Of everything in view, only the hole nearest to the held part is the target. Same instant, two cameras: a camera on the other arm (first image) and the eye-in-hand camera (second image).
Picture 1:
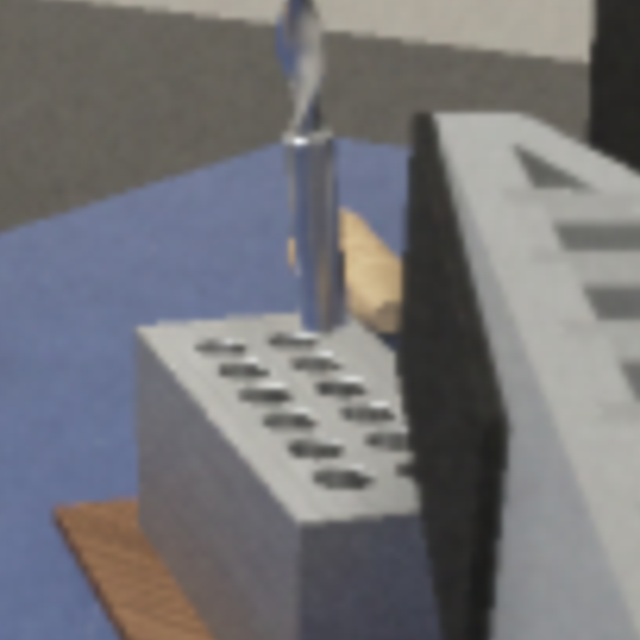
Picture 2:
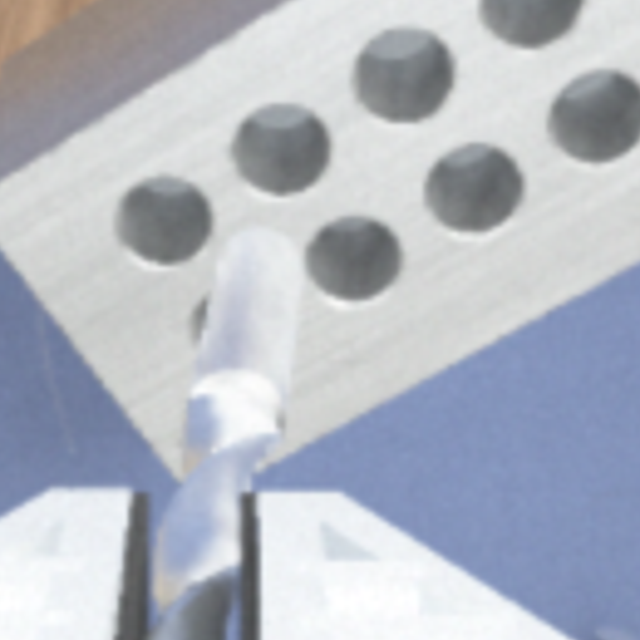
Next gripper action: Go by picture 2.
Tilt the held part's back end 4 degrees right and 5 degrees farther from the camera, pivoting on its leading end. Shift the held part 2 mm right and 2 mm closer to the camera. Then slide it straight in.
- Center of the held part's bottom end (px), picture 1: (325, 328)
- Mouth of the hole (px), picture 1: (316, 448)
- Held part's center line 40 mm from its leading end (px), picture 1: (300, 51)
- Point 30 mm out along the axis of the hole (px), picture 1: (318, 246)
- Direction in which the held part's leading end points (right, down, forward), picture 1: [0.11, 0.94, 0.31]
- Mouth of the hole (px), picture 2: (282, 153)
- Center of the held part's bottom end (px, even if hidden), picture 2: (260, 266)
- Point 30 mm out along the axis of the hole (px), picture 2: (289, 311)
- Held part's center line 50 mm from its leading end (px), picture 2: (209, 575)
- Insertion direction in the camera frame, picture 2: [0.01, -0.57, 0.82]
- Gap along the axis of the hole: 19 mm
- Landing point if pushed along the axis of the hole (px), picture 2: (258, 172)
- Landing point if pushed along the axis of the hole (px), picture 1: (324, 454)
